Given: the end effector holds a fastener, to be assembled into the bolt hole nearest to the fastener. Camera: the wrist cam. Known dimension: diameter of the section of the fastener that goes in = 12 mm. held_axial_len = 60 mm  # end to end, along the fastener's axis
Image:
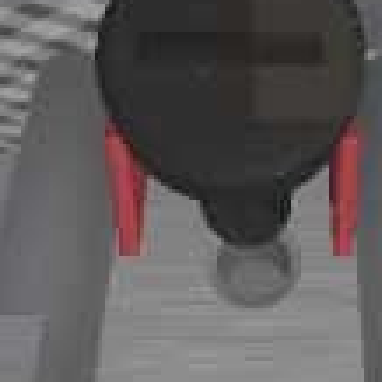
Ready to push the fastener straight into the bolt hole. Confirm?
Yes. It's lined up and straight, so slide it straight in.
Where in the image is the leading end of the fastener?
[247, 205]
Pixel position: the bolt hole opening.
[253, 260]
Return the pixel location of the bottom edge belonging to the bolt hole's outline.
[253, 296]
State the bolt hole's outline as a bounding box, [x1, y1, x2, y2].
[216, 224, 289, 296]
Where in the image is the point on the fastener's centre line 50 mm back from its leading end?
[233, 85]
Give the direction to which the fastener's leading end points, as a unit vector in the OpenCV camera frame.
[0.00, 0.33, 0.94]
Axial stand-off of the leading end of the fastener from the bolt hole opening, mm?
Unclear when looking along the axis: about 34 to 55 mm. A look from the side would settle it.
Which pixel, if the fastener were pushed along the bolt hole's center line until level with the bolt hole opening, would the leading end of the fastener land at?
[253, 259]
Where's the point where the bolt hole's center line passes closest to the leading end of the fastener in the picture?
[246, 206]
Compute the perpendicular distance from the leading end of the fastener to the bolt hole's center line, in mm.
0 mm
